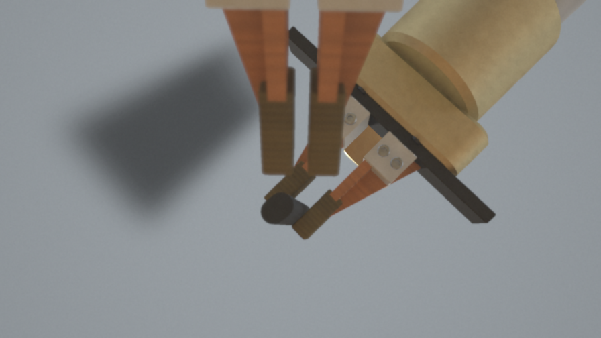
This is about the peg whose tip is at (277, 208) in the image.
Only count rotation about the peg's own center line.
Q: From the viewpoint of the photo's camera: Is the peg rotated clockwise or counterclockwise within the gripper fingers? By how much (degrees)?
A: 6 deg clockwise
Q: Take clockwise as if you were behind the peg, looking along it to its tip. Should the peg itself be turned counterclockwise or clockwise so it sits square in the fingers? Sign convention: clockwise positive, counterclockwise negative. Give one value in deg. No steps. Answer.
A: 6
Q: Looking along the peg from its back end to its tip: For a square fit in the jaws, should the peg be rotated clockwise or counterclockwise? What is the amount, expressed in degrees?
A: 6 deg clockwise
